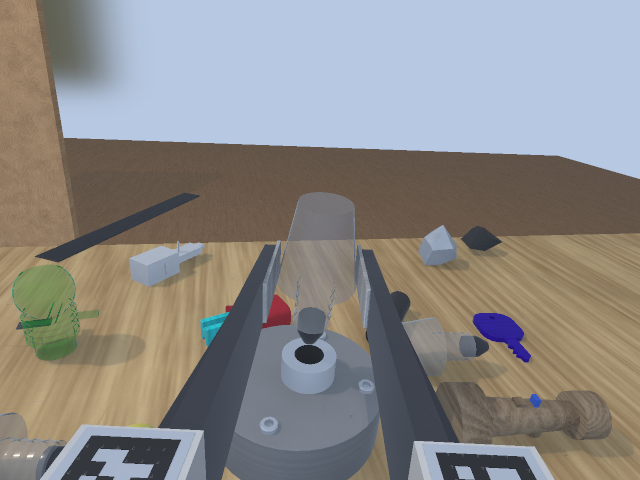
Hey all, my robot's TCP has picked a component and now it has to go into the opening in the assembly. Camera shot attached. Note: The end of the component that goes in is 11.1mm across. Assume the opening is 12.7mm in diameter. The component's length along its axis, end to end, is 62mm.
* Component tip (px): (309, 340)
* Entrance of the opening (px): (309, 354)
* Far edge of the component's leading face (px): (309, 335)
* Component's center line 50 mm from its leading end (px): (322, 234)
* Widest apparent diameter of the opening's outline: 30 px
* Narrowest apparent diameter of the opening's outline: 19 px
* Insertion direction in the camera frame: [-0.08, 0.92, 0.38]
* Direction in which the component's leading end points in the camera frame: [-0.11, 0.88, 0.46]
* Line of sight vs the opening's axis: 51°
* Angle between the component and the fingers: 81°
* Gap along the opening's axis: 8.4 mm
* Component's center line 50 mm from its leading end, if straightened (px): (318, 228)
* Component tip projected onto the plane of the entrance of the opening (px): (307, 356)
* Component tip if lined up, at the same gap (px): (310, 338)
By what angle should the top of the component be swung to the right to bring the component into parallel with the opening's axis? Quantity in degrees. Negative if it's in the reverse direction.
-2
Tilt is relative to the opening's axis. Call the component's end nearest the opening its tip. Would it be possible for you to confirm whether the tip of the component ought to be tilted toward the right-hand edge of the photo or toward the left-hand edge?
It ought to be tilted toward the right-hand edge.
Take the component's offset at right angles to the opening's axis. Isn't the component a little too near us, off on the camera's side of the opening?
Yes
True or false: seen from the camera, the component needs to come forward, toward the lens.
False
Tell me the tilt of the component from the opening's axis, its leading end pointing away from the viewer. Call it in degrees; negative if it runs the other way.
5
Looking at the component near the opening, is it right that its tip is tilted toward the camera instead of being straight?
No
